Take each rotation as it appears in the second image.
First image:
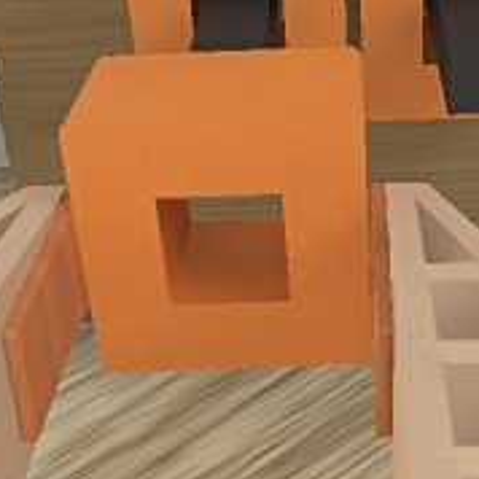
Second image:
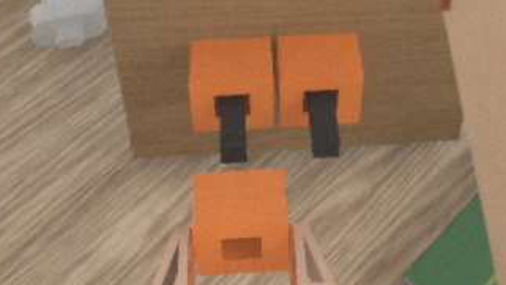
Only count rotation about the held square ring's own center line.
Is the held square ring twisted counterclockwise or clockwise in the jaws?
Counterclockwise
